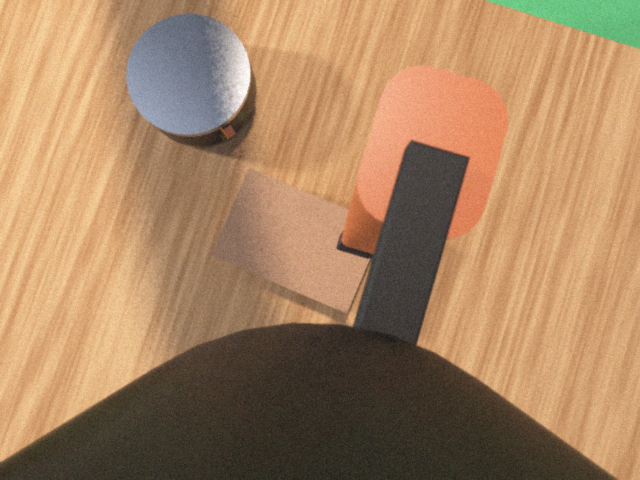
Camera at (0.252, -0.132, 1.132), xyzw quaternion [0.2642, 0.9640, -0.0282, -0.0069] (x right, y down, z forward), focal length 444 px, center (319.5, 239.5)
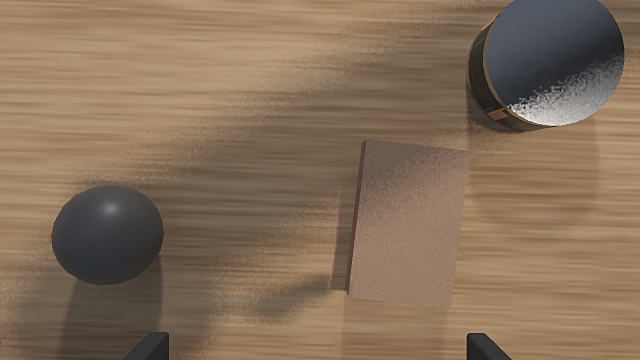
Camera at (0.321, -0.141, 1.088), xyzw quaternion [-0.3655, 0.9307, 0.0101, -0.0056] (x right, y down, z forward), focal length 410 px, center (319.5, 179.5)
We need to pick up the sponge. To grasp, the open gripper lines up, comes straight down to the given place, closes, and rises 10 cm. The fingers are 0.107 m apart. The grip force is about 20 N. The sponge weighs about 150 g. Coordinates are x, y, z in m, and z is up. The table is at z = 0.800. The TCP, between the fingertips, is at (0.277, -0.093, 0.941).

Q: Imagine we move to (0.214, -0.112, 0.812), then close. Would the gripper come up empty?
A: Yes.

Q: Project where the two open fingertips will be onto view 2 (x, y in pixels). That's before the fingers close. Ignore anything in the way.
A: (326, 309) and (484, 310)
